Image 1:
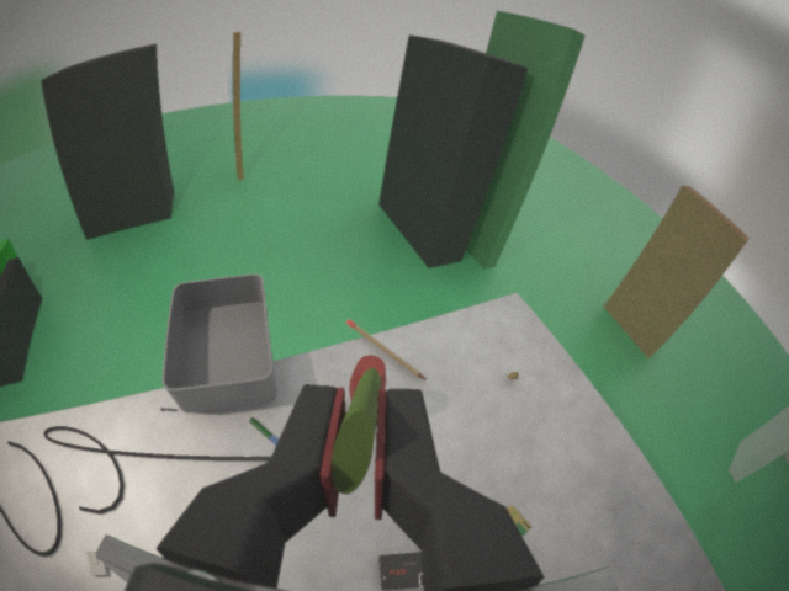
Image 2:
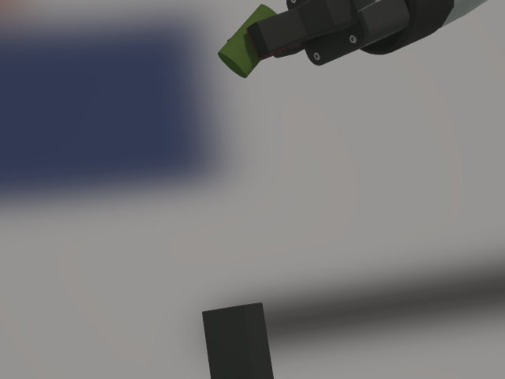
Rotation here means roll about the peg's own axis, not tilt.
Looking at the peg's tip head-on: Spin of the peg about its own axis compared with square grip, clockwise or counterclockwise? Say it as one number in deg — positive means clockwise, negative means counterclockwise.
-11
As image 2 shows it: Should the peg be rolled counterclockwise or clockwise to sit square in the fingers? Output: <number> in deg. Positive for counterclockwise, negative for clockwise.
-11
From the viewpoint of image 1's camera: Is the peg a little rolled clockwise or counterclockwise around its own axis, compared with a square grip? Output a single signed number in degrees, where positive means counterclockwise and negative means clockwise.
-11
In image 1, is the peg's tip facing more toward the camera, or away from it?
away
